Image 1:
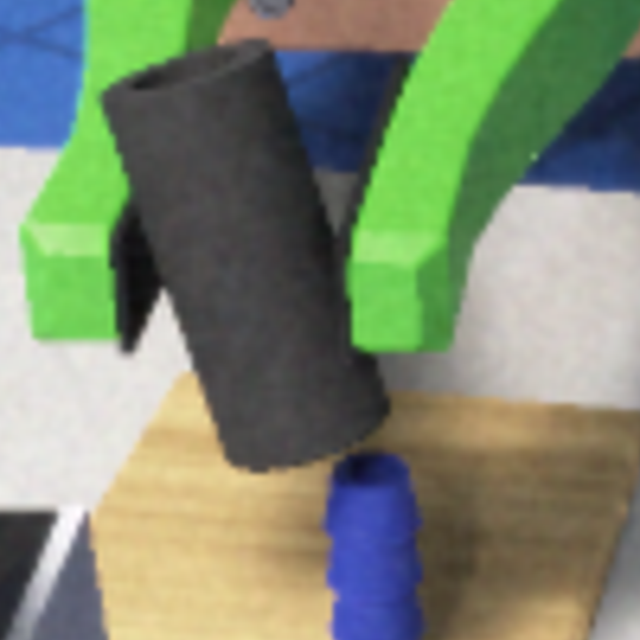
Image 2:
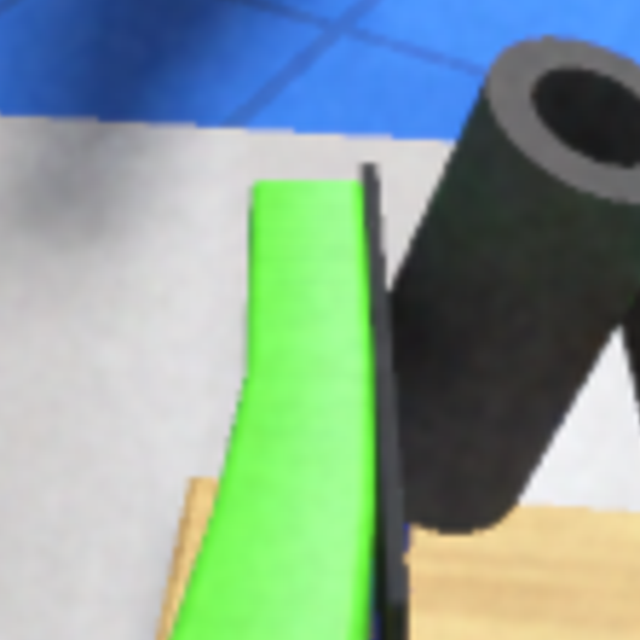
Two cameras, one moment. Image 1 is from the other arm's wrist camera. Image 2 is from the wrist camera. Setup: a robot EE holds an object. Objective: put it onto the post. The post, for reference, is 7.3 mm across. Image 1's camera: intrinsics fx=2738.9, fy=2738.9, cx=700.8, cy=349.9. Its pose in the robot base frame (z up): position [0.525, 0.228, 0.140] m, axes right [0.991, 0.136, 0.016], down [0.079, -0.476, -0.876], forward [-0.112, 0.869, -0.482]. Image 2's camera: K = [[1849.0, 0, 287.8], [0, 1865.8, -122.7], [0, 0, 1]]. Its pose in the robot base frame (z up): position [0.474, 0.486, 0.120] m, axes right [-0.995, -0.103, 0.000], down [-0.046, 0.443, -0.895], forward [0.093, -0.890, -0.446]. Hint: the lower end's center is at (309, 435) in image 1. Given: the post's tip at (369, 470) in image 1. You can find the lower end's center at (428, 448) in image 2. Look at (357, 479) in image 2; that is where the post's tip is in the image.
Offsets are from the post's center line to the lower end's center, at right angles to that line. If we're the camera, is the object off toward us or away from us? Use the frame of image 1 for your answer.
away from us
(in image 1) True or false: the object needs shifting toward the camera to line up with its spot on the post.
True
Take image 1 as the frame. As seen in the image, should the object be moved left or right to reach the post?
Right
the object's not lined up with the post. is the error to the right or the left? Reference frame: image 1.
to the left
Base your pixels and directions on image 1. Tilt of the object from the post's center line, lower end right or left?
right
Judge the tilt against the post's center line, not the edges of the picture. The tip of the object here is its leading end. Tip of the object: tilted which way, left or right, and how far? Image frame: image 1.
15° to the right
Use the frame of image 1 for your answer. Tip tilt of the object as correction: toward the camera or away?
As correction, the tip should be tilted 11° away from the camera.
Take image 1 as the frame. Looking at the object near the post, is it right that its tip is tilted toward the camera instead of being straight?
Yes
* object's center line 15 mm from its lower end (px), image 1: (245, 248)
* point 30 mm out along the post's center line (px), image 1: (351, 99)
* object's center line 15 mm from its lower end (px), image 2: (511, 286)
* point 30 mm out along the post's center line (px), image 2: (366, 75)
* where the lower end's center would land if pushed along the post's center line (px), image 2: (427, 482)
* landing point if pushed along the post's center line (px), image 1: (311, 467)
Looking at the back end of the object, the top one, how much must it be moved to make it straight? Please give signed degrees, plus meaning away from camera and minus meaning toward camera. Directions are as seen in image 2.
+7°
